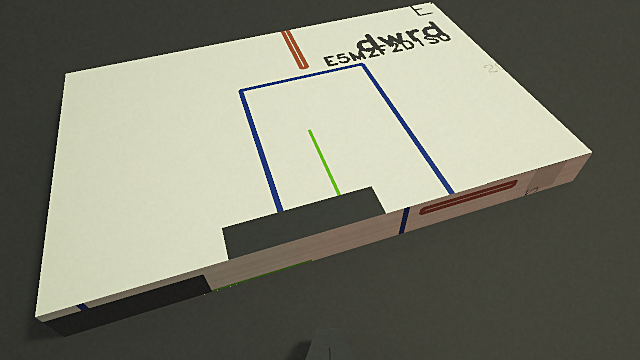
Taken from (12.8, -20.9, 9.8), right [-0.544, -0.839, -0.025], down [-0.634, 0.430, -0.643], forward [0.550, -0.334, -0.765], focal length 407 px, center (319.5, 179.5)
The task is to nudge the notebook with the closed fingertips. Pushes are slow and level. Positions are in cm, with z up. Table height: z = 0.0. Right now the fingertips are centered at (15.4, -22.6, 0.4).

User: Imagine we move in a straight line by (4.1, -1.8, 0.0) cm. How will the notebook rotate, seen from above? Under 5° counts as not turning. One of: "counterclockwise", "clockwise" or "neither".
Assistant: neither

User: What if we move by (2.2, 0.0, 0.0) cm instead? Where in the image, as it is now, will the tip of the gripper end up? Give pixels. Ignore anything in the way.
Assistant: (281, 266)
